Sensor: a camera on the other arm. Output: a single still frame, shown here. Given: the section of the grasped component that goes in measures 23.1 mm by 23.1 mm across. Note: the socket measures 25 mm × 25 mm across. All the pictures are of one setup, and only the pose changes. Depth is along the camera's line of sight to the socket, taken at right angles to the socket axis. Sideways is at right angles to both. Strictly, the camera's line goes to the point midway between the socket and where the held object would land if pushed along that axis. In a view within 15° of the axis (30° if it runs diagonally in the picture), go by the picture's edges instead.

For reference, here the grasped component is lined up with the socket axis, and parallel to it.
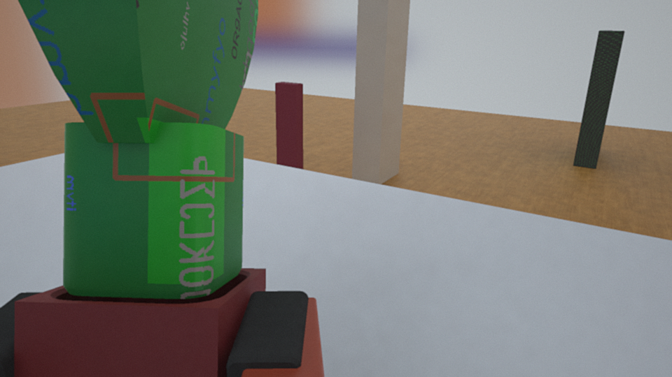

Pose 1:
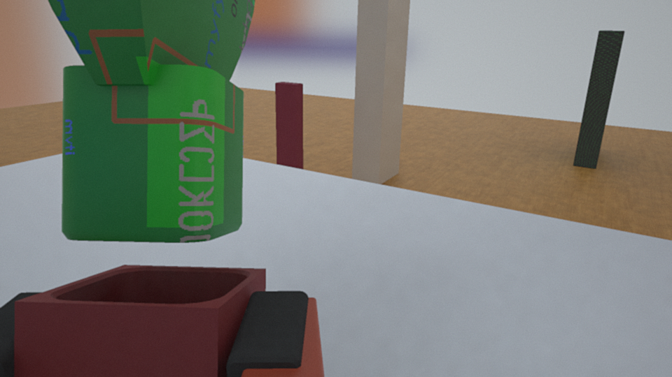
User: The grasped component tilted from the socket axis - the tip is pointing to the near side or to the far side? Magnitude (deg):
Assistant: 0.0 degrees
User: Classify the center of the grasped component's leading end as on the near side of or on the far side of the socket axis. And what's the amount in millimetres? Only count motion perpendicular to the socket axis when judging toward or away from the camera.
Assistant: Near side, 0.5 mm
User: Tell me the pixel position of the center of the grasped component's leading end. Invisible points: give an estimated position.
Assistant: (161, 233)
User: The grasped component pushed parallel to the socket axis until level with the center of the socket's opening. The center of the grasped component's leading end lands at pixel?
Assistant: (160, 282)
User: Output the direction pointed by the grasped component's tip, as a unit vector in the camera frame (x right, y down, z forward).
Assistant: [-0.01, 1.00, 0.00]
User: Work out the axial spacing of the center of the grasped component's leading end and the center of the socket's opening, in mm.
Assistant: 8.3 mm

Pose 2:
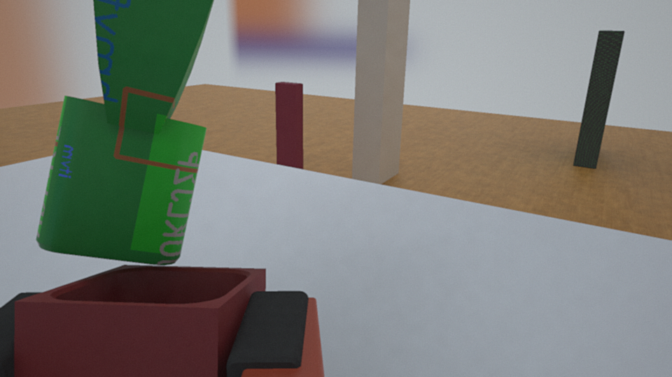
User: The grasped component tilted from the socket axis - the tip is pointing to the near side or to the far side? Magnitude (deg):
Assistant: Far side, 5.4 degrees
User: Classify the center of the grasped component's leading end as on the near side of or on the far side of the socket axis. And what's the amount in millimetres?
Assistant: Far side, 14.2 mm
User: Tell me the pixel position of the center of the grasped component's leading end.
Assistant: (115, 245)
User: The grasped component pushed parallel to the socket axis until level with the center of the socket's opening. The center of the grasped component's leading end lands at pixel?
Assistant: (115, 269)
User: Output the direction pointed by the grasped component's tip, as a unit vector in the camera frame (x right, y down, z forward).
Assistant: [-0.21, 0.98, 0.02]
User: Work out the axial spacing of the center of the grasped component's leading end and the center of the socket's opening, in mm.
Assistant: 4.7 mm

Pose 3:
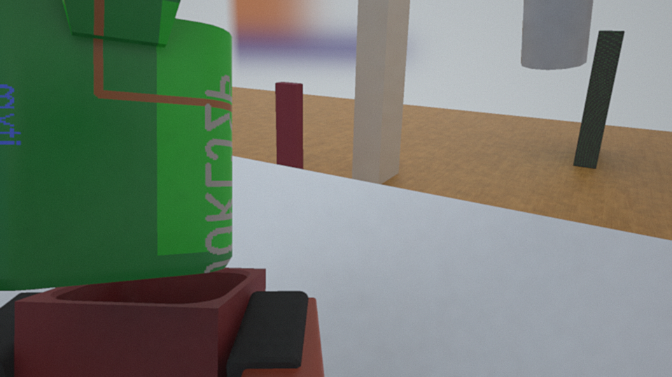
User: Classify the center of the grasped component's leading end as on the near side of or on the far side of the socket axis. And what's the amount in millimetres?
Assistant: Near side, 24.5 mm
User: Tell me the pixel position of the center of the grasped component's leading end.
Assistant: (113, 263)
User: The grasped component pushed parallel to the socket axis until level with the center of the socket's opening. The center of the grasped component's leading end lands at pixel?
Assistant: (112, 329)
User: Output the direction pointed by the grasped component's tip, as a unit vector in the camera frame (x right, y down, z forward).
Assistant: [0.00, 1.00, 0.00]
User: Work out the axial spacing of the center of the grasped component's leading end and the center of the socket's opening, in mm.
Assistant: 7.6 mm

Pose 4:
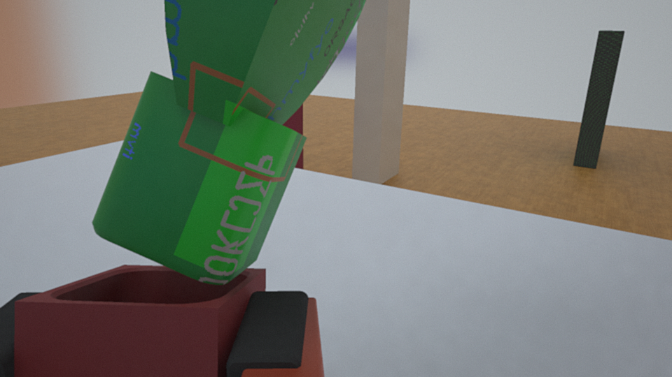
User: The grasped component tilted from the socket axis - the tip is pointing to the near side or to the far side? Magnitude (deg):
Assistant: Far side, 10.3 degrees
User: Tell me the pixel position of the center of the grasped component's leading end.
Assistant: (180, 247)
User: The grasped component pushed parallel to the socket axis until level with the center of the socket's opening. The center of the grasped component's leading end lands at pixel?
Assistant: (180, 282)
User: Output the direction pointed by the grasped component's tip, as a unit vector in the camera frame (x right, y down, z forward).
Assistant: [-0.38, 0.92, 0.05]
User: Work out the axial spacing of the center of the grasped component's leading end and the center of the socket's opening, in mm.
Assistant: 5.9 mm

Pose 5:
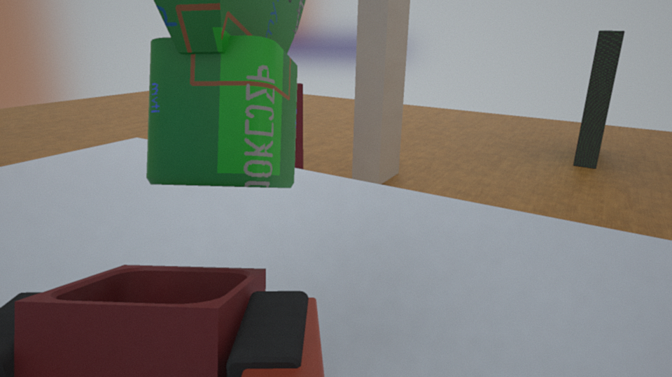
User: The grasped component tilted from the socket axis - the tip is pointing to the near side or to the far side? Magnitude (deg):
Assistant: Near side, 0.5 degrees
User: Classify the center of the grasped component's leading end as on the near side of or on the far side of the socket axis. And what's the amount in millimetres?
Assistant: Far side, 8.8 mm
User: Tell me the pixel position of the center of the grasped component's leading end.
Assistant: (225, 186)
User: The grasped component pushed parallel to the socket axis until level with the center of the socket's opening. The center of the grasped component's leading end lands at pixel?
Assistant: (224, 269)
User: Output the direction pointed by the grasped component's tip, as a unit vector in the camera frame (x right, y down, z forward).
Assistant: [-0.03, 1.00, -0.01]
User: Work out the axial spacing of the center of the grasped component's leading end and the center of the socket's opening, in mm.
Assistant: 16.1 mm

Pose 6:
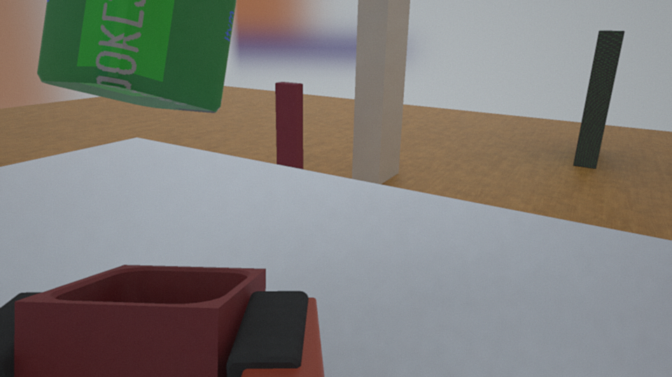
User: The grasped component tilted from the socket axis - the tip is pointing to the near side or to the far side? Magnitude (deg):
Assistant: Far side, 3.9 degrees
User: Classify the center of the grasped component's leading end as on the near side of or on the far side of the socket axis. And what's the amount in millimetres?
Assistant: Far side, 3.0 mm
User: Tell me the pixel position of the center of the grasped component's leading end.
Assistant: (132, 98)
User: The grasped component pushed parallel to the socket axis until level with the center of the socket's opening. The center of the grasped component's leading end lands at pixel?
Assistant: (130, 280)
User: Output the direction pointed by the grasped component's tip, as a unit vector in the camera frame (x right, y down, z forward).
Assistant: [-0.15, 0.99, 0.02]
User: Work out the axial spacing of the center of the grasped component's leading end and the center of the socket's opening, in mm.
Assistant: 31.1 mm
